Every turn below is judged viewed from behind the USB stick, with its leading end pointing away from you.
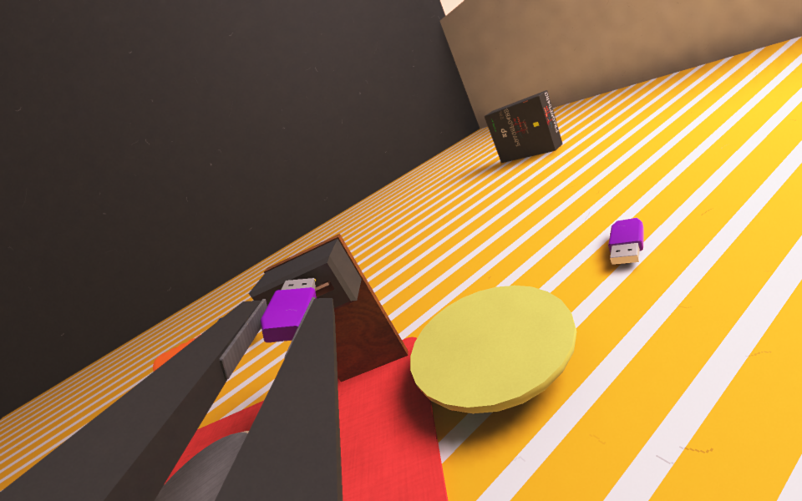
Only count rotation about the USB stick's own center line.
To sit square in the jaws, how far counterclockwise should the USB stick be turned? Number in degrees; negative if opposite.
0
